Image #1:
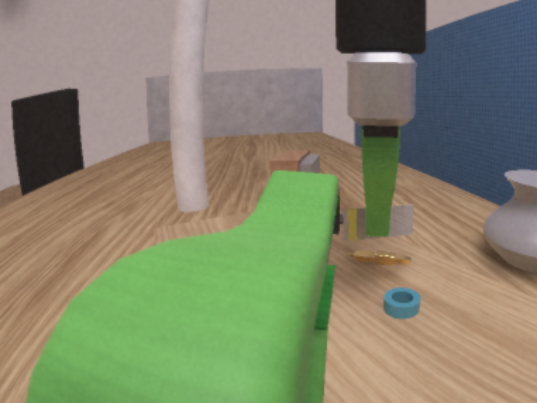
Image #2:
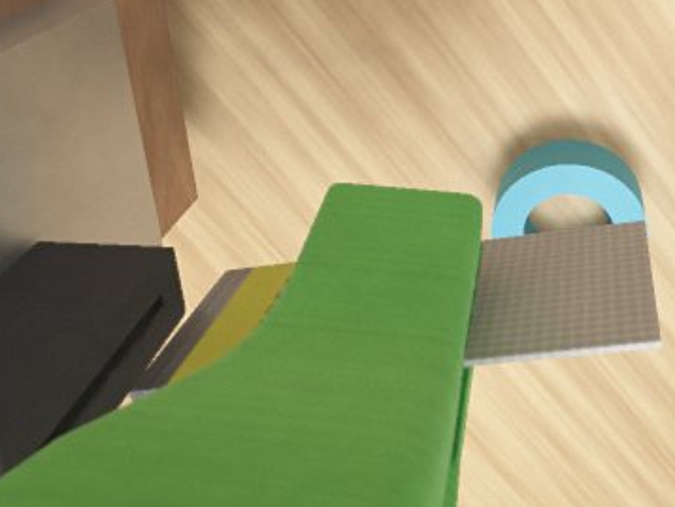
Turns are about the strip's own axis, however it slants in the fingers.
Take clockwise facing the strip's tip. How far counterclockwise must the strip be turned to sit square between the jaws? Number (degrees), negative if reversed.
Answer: -12
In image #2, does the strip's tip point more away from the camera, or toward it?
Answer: away
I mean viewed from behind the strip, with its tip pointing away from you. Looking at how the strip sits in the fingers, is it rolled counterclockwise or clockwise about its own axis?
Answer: clockwise
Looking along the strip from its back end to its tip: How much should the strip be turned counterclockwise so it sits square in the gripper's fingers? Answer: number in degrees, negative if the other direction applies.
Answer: 12
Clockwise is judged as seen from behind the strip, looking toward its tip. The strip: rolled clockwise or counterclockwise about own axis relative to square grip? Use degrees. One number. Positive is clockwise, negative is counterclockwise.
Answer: 12
